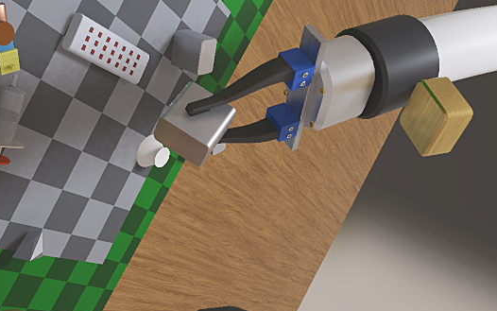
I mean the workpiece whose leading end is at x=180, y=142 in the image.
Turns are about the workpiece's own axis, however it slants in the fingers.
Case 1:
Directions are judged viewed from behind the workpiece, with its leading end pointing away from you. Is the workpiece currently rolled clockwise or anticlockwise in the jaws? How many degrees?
14° anticlockwise
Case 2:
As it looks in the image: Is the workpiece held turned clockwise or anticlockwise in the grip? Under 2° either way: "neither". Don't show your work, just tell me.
Clockwise
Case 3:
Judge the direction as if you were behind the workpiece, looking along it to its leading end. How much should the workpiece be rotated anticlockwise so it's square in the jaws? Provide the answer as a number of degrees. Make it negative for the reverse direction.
-14
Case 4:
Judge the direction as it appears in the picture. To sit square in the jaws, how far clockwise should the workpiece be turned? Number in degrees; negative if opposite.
-14
